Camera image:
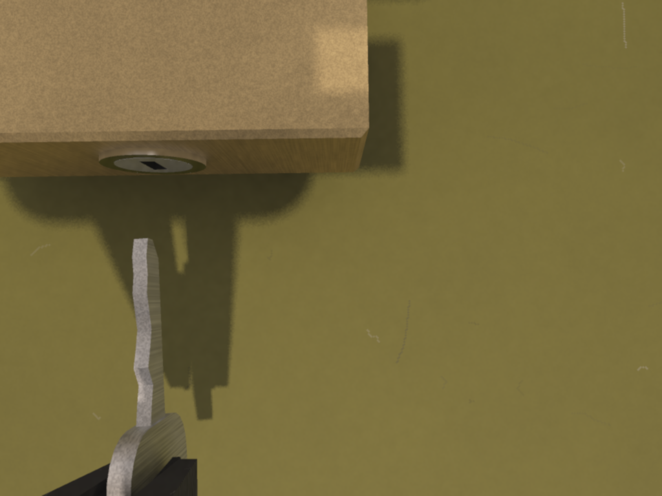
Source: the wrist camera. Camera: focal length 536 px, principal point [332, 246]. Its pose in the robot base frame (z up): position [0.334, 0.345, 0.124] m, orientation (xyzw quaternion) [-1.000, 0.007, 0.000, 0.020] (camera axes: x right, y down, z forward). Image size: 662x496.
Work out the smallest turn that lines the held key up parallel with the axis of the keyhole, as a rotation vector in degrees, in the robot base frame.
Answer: [3, 0, -4]
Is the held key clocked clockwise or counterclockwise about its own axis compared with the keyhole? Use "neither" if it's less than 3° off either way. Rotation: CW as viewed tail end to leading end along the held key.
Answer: neither
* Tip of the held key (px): [143, 239]
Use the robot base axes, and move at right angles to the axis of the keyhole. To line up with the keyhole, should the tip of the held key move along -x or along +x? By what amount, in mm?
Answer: 0.7 mm -x
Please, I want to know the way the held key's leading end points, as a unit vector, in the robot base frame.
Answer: [-0.06, 1.00, -0.06]
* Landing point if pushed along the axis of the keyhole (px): [143, 156]
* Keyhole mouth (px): [154, 165]
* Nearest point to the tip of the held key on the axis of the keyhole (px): [154, 241]
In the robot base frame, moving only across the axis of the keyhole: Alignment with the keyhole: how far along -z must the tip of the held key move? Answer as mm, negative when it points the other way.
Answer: +7.6
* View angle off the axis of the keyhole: 79.4°
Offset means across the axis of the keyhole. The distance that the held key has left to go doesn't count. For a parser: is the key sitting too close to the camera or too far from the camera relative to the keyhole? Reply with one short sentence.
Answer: It is too close to the camera.
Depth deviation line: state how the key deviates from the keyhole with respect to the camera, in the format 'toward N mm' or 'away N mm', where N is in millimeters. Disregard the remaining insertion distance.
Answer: toward 7.4 mm
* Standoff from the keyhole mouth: 13.7 mm
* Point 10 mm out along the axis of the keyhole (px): [154, 221]
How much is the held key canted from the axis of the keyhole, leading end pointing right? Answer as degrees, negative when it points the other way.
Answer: -2.2
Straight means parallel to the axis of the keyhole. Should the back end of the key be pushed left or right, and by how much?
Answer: Left, 2.2°
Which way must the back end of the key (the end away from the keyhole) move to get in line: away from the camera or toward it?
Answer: Away from the camera
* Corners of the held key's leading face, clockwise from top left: [133, 239], [147, 238], [152, 239], [138, 240]
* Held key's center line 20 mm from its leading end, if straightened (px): [143, 362]
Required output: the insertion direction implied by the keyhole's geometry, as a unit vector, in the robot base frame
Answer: [0.00, 1.00, 0.00]
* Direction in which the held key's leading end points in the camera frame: [-0.08, -0.99, 0.10]
